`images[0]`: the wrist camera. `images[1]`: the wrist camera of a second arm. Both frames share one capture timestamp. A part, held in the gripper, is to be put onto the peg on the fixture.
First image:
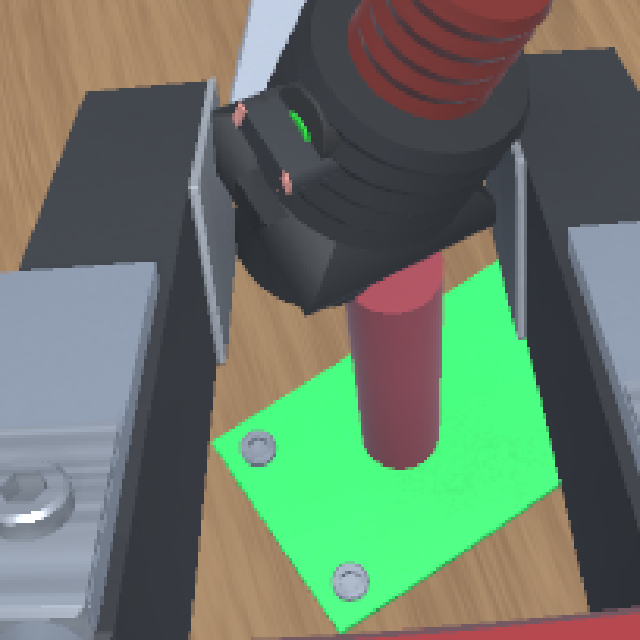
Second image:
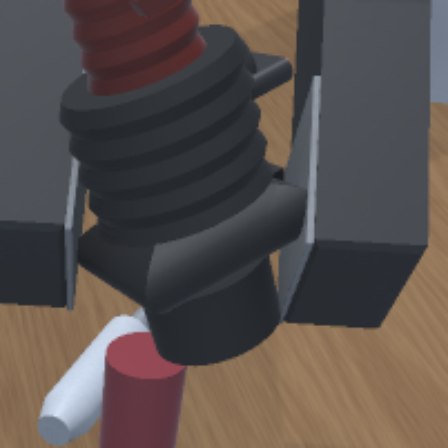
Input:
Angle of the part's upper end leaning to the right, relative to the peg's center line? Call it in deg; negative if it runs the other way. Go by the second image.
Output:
-21
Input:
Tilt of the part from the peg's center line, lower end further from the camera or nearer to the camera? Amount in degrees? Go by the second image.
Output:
Nearer, 1 degree
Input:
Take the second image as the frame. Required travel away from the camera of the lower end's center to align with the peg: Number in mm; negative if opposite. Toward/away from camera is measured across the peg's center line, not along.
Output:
1
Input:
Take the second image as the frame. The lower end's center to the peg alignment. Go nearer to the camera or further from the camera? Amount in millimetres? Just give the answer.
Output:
Further, 1 mm
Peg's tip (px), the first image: (392, 267)
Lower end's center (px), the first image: (307, 238)
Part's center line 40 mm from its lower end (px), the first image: (437, 29)
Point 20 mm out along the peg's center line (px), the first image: (387, 174)
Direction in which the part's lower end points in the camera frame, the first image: [-0.28, 0.48, 0.83]
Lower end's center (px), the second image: (217, 330)
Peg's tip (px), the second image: (146, 354)
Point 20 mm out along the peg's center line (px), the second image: (160, 227)
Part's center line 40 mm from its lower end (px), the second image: (137, 36)
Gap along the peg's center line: 6 mm
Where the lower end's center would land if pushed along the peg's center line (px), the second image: (211, 364)
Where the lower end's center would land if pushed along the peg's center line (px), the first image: (311, 263)
